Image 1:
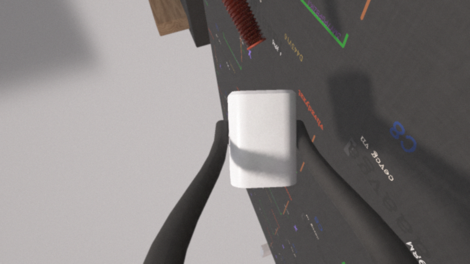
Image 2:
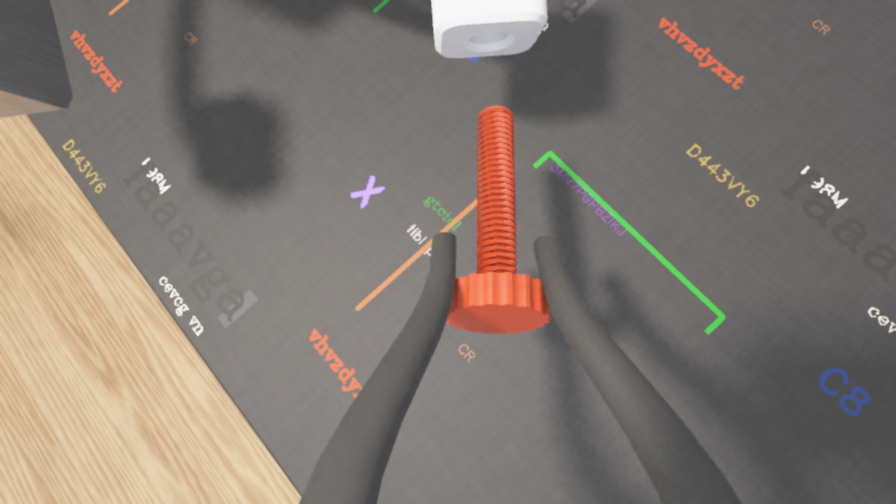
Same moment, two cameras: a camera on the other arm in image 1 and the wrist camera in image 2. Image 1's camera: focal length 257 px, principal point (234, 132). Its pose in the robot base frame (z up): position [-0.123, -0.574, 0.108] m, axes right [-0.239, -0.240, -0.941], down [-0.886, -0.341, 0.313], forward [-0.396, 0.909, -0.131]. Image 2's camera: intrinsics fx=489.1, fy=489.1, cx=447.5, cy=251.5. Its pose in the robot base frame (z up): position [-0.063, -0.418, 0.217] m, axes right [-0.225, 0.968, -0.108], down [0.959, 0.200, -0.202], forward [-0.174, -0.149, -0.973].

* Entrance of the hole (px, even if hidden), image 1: (262, 92)
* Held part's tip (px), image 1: (257, 44)
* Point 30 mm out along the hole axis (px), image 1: (261, 35)
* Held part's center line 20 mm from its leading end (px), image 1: (238, 9)
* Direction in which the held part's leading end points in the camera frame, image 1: [0.49, 0.85, 0.22]
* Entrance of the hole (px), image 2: (489, 42)
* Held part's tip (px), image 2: (495, 116)
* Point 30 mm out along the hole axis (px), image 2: (495, 132)
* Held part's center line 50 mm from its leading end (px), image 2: (496, 252)
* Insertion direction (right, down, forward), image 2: [-0.08, -0.99, -0.06]
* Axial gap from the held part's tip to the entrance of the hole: 25 mm
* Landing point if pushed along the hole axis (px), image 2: (490, 40)
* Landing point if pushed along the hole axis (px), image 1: (258, 92)

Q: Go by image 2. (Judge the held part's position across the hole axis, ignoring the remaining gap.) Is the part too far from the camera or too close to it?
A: Too close to the camera, by 2 mm.

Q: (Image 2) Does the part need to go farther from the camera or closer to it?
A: Farther from the camera, by 2 mm.

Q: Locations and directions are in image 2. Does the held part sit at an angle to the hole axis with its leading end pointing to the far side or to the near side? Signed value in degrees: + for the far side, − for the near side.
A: +29

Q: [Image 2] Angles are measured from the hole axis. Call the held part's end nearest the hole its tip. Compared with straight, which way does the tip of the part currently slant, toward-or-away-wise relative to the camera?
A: Away from the camera

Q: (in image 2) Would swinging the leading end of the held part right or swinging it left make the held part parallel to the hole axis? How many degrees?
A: Left, 3°

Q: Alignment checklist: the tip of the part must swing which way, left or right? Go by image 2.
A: left

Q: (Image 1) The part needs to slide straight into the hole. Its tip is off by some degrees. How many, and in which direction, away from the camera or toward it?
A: 12 degrees, away from the camera.
